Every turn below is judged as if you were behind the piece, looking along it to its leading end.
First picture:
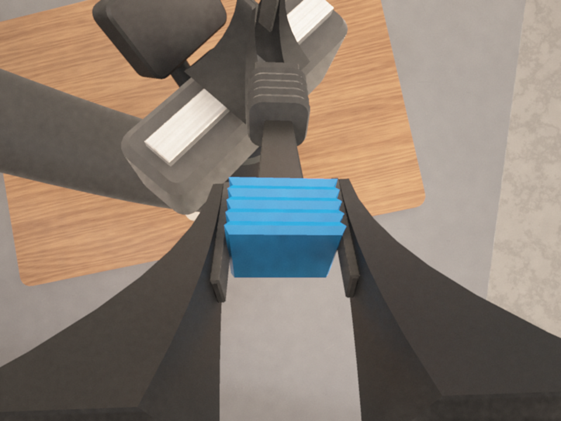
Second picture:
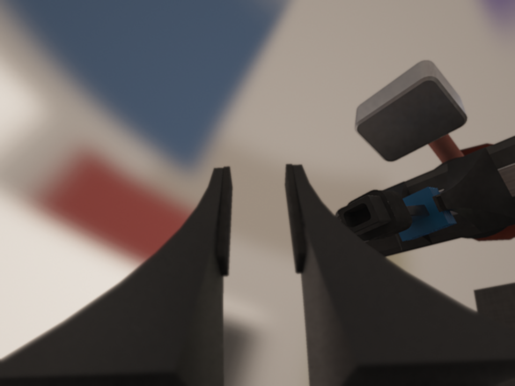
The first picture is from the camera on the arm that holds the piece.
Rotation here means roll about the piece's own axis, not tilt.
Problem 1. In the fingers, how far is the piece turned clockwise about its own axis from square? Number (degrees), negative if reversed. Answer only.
+5
